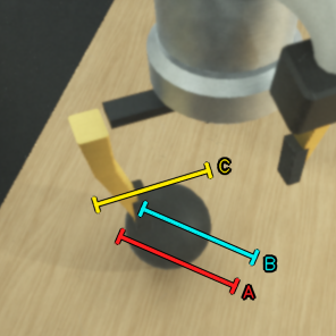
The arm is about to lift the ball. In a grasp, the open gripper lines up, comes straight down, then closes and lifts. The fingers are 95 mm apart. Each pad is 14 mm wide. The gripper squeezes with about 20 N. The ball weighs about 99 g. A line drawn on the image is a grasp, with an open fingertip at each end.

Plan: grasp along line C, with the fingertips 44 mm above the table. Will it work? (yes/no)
no
